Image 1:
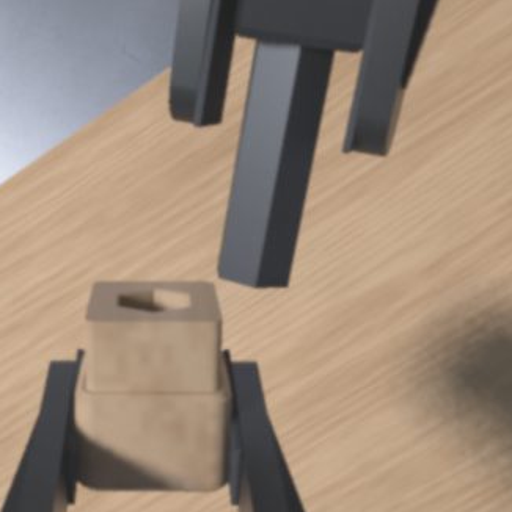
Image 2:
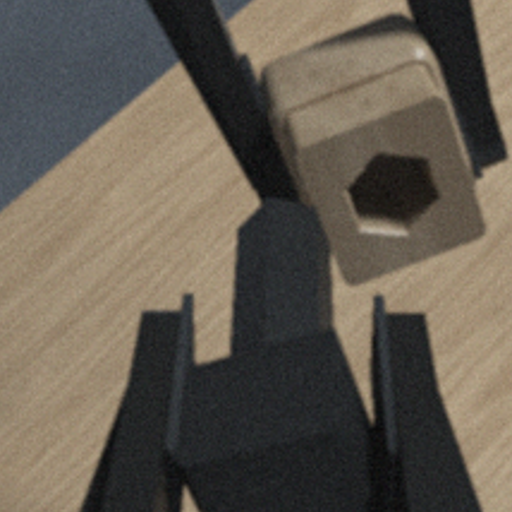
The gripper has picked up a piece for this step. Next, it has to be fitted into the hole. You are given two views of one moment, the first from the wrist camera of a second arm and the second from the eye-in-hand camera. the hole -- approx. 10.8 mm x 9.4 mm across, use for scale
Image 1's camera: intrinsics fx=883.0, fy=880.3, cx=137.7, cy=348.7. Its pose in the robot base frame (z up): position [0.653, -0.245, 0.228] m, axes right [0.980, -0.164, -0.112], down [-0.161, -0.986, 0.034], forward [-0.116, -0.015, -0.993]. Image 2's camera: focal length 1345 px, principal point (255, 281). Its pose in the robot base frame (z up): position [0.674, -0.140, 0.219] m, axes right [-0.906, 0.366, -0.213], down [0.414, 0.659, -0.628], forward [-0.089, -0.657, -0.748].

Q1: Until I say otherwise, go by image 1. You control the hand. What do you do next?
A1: Tilt the piece's tail end 8° left, pivoting on its tip. Move the piece 13 mm left and 1 mm to the far side. Then guide it straight in.
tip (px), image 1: (251, 277)
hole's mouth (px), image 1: (153, 300)
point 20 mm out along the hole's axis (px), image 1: (154, 151)
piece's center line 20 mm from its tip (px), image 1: (279, 125)
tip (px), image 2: (284, 237)
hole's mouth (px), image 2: (393, 194)
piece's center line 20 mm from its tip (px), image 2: (283, 342)
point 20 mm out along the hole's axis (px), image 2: (431, 284)
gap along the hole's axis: 4 mm
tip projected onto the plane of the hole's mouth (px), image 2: (280, 221)
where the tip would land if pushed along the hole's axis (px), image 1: (250, 304)
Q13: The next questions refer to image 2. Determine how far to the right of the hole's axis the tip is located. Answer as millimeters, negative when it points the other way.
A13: -13
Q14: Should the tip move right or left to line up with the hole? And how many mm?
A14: 13 mm right
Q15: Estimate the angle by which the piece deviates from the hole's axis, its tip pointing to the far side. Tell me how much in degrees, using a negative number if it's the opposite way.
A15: 0
